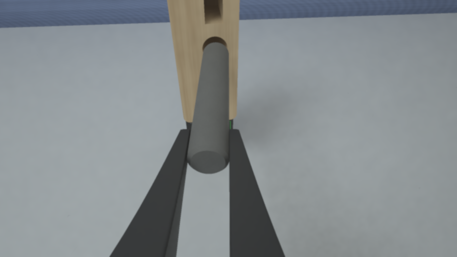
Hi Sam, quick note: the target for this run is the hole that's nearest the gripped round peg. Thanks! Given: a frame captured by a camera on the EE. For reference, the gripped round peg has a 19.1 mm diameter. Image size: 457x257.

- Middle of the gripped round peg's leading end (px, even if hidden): [216, 53]
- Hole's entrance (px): [214, 48]
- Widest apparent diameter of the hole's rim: 25 px
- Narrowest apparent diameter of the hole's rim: 24 px
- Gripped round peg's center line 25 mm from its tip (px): [214, 70]
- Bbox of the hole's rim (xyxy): [202, 36, 227, 60]
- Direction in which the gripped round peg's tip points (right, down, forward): [0.00, -0.66, 0.75]
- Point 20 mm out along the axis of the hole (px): [216, 60]
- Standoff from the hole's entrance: 11 mm
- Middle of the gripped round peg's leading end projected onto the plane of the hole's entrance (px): [215, 47]
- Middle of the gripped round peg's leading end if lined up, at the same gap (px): [216, 55]
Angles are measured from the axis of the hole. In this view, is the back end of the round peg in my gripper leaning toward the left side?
Yes
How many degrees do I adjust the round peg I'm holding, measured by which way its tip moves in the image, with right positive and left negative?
-6°
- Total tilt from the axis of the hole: 6°
